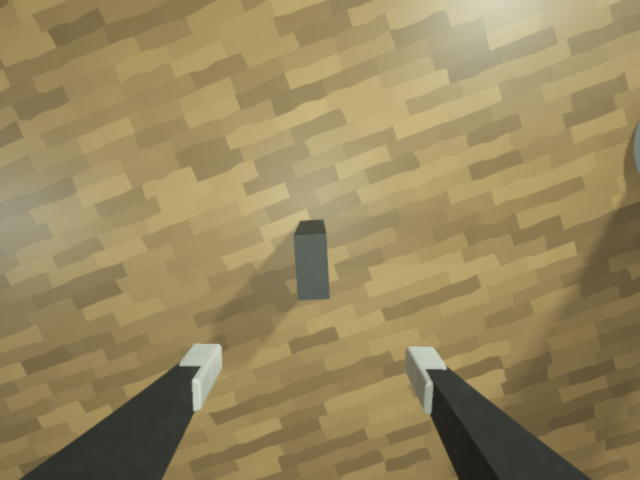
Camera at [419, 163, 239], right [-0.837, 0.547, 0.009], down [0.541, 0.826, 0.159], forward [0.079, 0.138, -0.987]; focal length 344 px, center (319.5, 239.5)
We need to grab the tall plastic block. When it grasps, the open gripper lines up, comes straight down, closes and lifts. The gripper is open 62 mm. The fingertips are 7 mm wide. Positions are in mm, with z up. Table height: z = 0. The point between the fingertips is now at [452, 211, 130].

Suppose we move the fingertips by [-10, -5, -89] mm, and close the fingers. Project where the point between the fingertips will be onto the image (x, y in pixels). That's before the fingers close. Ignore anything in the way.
[324, 268]

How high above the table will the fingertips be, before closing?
41 mm

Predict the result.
It's held firmly, and lifts cleanly.

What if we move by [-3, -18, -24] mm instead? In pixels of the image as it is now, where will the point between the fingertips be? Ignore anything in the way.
[295, 290]

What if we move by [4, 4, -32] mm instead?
[312, 332]

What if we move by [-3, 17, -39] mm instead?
[340, 340]

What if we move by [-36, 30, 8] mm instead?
[457, 385]

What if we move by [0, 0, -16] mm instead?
[314, 337]

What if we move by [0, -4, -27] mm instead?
[308, 318]

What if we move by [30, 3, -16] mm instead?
[254, 382]

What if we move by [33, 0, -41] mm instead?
[255, 350]
